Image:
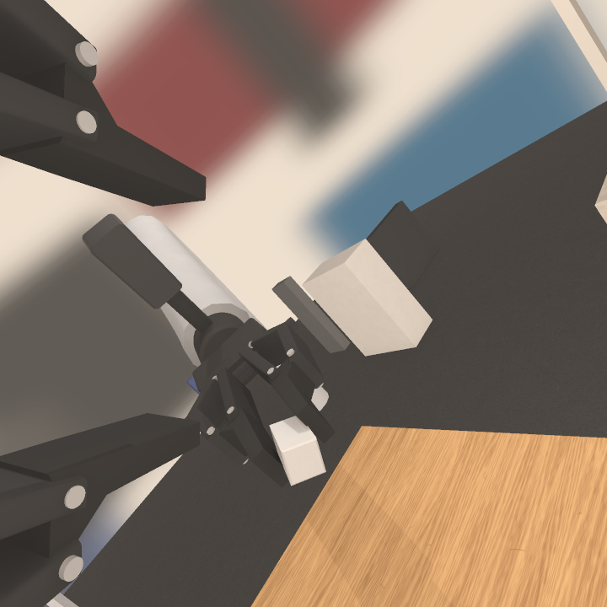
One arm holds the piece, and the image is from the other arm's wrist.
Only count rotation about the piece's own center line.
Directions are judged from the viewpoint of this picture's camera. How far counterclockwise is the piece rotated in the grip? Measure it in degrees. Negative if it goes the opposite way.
-26.7
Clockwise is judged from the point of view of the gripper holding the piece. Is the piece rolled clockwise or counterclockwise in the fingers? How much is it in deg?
counterclockwise, 26.7°
